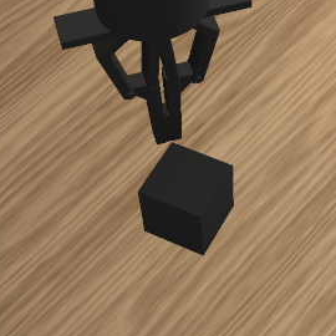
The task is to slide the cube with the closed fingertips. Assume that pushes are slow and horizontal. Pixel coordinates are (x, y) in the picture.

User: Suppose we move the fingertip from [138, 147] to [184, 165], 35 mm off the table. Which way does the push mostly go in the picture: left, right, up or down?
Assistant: right

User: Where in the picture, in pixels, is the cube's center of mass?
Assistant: [187, 199]

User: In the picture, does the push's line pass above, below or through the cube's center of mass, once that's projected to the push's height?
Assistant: Above it

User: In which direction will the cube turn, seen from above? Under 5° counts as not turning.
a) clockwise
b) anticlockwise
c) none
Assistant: a
